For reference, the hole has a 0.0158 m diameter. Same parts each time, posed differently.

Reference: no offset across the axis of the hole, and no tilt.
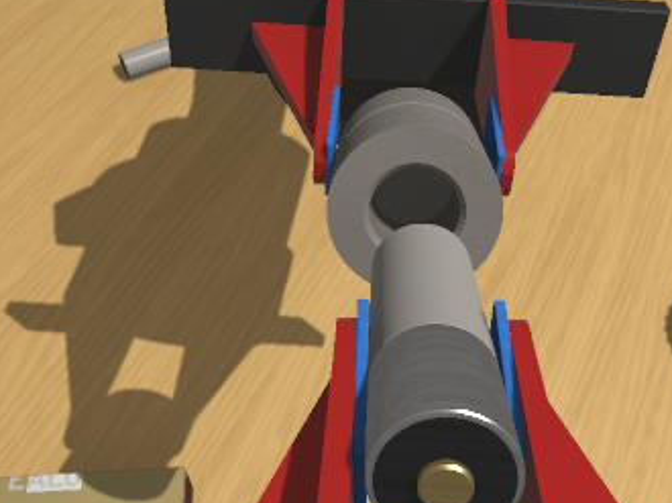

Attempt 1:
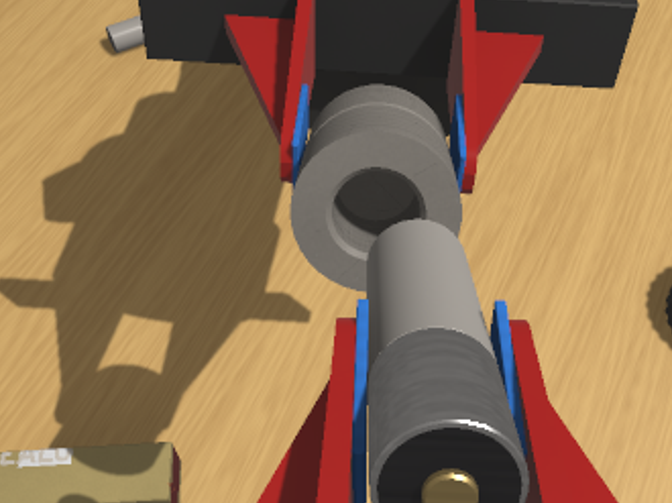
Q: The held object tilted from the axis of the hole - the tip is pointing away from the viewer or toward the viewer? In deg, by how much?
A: 1 degree away
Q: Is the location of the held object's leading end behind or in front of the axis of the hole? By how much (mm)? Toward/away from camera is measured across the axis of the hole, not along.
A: 3.5 mm in front
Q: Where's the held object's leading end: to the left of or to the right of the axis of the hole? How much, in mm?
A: 6.1 mm right

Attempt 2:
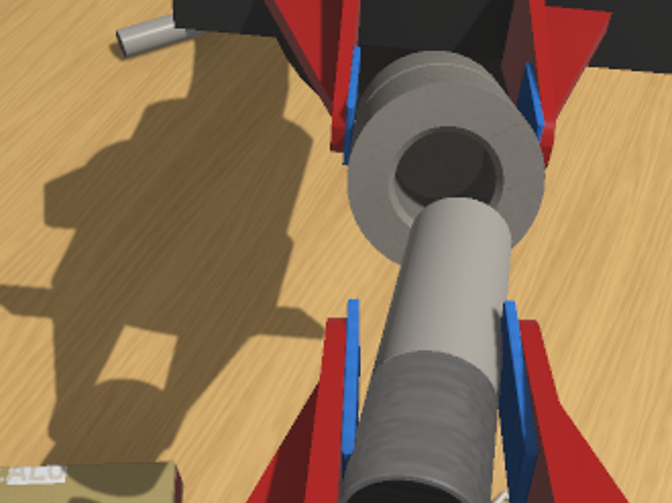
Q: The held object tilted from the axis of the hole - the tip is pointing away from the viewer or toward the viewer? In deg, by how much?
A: 10 degrees toward
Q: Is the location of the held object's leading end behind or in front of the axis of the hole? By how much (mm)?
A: 4.5 mm behind
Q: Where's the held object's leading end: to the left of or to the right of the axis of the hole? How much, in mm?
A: 0.0 mm

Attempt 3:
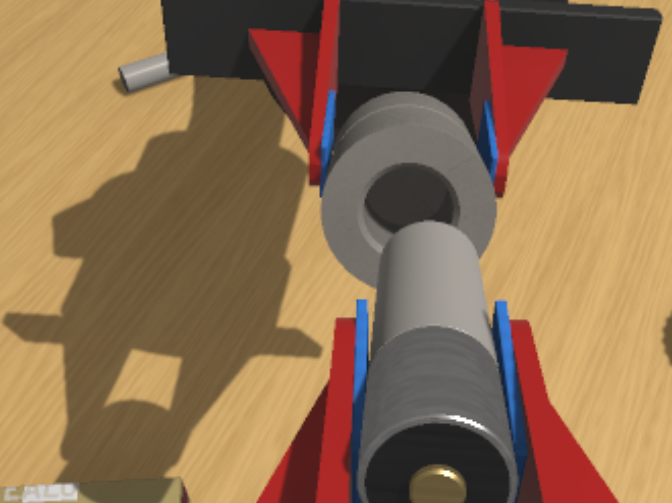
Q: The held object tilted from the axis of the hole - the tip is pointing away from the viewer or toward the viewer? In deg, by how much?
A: 2 degrees toward
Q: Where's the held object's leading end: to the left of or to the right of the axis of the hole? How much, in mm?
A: 2.1 mm right

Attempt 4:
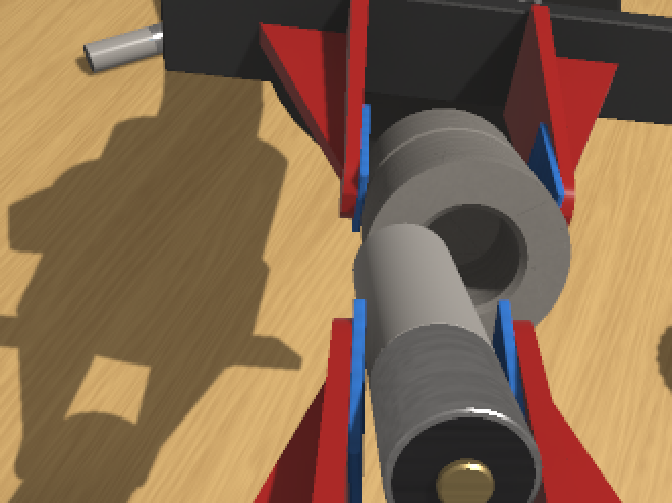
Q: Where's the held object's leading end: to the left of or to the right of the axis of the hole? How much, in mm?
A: 9.4 mm left
